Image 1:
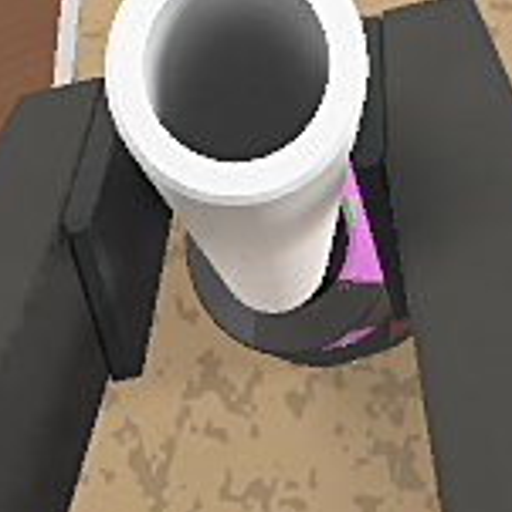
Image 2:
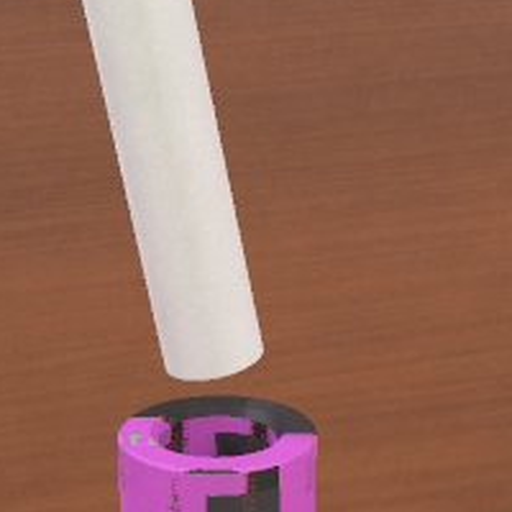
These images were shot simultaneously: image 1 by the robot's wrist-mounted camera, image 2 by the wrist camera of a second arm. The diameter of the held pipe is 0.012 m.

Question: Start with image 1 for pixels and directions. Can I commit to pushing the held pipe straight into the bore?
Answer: No. Swing the held pipe's back end 10° left and 3° toward the bottom of the picture, pivoting on its leading end. Move the held pipe 1 mm toward the top of the picture. Then slide it straight in.
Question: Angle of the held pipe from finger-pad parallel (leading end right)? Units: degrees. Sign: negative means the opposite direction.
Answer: -11
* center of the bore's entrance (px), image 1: (285, 238)
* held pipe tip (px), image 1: (273, 252)
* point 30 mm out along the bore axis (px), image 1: (229, 233)
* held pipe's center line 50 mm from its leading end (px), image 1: (265, 210)
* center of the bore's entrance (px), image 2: (217, 430)
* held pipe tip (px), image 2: (214, 358)
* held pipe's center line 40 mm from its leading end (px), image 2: (145, 41)
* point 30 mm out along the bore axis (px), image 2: (214, 192)
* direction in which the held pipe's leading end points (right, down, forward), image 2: [0.19, 0.91, 0.36]
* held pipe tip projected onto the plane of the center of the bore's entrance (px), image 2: (215, 426)
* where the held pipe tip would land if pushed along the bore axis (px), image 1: (288, 252)
